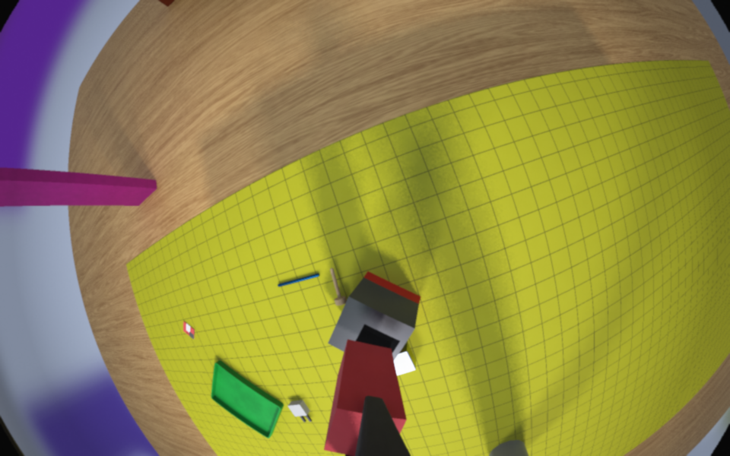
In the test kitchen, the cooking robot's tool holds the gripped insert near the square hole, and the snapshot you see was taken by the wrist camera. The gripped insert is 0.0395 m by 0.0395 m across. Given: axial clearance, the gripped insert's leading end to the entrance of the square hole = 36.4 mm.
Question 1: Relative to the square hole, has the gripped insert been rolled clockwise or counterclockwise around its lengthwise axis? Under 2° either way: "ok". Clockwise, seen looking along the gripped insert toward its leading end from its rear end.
counterclockwise
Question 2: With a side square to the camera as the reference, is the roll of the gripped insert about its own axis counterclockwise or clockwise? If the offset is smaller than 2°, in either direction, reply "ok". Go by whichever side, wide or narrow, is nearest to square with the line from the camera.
clockwise
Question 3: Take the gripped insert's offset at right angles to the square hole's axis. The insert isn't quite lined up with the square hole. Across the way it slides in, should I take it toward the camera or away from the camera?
away
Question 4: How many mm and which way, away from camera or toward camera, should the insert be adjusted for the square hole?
5.8 mm away from the camera.
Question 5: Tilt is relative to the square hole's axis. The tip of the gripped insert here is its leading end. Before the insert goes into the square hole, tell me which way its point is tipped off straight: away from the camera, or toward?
Away
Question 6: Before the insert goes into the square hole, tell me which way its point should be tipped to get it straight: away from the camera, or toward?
Toward
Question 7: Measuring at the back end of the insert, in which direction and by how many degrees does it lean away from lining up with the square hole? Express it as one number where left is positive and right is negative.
-11°
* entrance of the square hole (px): (374, 346)
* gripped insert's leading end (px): (363, 362)
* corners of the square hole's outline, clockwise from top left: (364, 323), (400, 341), (383, 366), (350, 350)
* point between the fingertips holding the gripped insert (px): (363, 423)
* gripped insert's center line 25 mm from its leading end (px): (363, 377)
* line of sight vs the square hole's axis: 38°
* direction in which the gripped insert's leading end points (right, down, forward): [0.00, 0.00, 1.00]
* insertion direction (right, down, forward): [0.26, -0.17, 0.95]
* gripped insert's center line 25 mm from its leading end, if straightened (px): (355, 380)
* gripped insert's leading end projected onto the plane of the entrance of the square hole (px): (373, 341)
